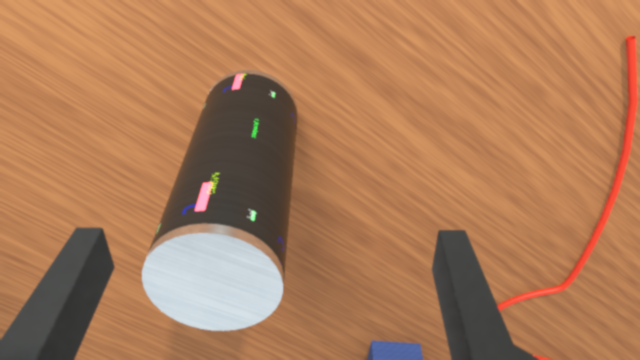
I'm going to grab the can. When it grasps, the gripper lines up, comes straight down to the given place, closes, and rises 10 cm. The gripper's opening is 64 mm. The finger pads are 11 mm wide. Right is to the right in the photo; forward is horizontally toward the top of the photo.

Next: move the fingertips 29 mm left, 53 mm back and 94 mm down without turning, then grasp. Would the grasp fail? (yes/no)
yes

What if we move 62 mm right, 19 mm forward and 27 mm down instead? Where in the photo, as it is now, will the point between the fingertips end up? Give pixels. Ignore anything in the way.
(562, 100)
